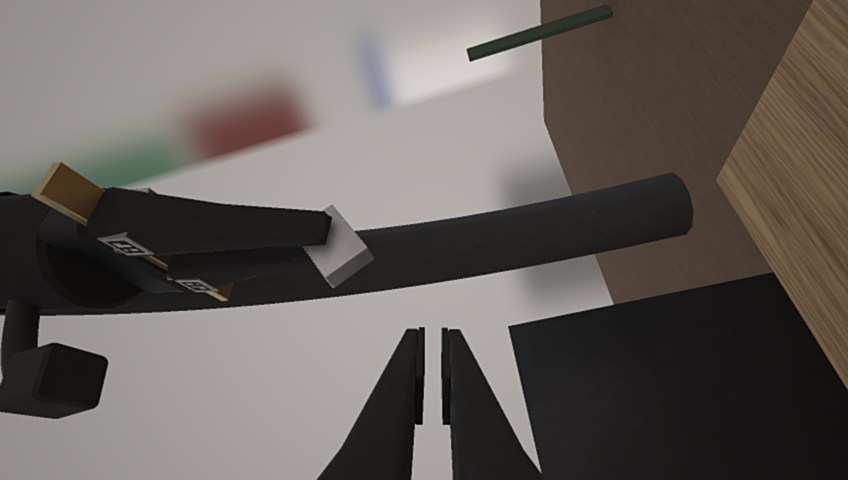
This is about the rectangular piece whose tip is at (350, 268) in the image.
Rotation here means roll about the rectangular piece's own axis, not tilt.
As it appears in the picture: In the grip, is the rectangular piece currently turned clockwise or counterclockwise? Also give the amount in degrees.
4° clockwise
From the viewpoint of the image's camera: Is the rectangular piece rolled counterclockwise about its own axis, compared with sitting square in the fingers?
No
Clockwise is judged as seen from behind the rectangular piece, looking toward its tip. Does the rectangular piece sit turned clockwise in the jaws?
No
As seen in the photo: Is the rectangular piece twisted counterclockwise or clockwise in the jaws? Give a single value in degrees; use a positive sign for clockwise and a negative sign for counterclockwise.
4
